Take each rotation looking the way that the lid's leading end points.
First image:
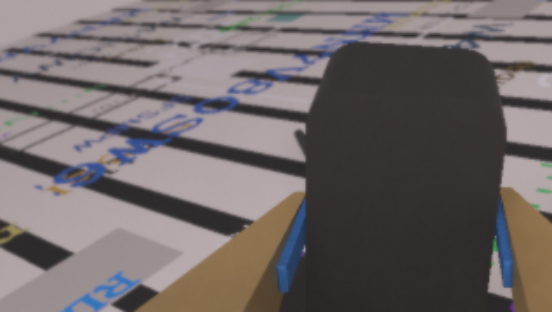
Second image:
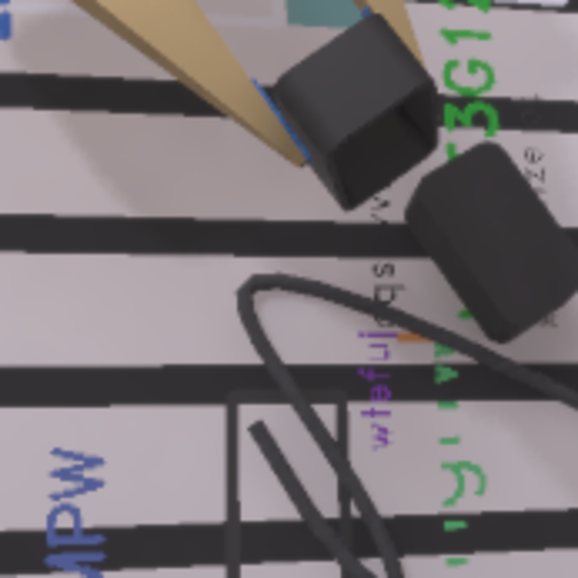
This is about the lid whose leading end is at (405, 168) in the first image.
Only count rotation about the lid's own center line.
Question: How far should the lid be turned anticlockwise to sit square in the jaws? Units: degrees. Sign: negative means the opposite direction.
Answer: 5
